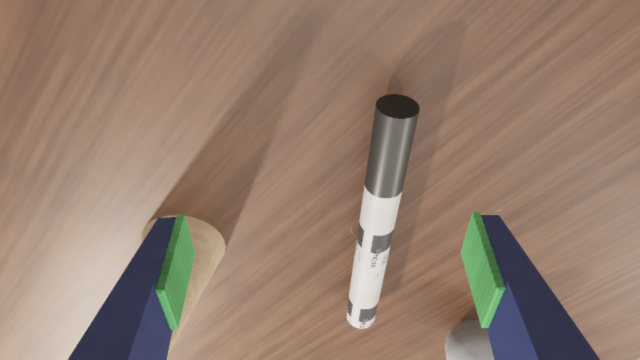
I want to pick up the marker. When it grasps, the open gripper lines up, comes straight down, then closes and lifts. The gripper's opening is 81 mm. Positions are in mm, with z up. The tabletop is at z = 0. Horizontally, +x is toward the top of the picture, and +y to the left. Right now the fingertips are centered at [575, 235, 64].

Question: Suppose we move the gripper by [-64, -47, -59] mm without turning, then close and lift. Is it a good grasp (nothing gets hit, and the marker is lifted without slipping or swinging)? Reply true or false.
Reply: true

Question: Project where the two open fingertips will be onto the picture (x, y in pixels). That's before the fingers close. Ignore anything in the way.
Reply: [338, 228] and [510, 227]

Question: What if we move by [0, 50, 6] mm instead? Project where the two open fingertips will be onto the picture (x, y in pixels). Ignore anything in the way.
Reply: [9, 251] and [294, 249]

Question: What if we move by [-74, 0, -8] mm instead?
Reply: [226, 338] and [425, 337]
